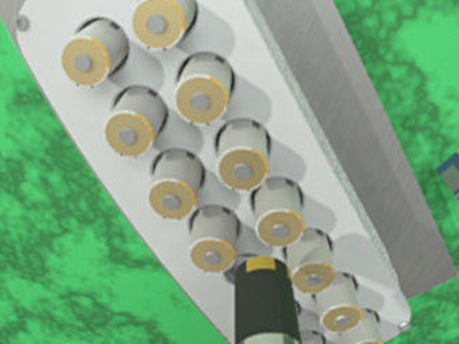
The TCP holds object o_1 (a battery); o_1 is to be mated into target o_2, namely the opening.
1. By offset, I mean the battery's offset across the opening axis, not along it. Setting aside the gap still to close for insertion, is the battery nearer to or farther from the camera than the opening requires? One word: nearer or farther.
nearer
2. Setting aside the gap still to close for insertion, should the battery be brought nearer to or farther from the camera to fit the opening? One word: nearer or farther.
farther
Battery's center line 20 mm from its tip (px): x=267, y=332
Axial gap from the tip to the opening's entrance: 36.9 mm
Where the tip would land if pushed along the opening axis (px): x=259, y=200
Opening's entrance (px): x=248, y=273
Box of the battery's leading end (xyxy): [234, 255, 291, 295]
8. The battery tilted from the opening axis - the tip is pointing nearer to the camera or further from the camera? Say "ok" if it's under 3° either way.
ok
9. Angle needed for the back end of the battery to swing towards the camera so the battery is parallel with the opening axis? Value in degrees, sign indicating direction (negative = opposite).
0
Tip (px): x=262, y=276
